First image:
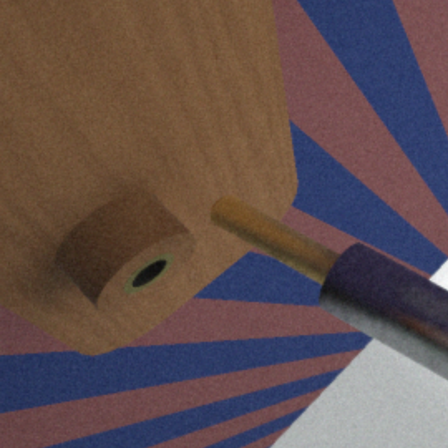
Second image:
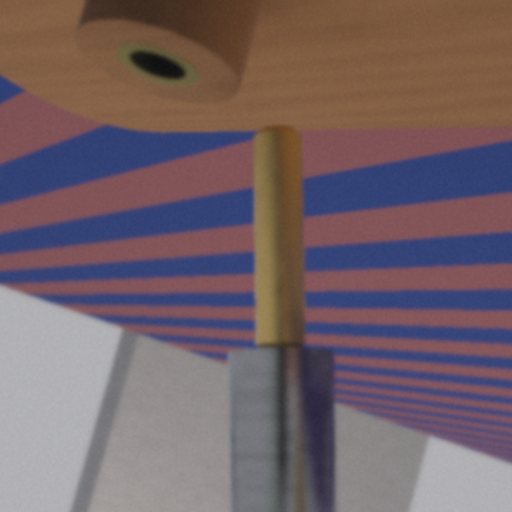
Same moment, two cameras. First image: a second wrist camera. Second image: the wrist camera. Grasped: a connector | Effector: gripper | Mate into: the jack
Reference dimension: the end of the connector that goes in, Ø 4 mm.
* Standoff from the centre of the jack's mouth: 0.5 mm
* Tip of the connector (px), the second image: (277, 130)

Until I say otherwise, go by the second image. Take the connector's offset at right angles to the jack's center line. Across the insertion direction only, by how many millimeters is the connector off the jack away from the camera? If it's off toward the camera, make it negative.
+4.1 mm

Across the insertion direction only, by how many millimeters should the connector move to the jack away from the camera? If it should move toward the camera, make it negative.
-4.1 mm
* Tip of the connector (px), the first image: (219, 207)
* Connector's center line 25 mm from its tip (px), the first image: (393, 304)

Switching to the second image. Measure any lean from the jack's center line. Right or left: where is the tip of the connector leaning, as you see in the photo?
left
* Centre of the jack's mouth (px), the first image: (149, 273)

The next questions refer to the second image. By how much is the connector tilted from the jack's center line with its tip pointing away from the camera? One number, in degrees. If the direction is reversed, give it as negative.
0

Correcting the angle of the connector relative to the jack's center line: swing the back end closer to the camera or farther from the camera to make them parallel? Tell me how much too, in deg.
0 deg
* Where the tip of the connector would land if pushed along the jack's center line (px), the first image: (216, 204)
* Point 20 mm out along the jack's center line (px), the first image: (263, 391)
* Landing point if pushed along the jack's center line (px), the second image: (279, 123)
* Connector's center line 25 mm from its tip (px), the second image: (282, 438)
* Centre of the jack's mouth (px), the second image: (157, 65)
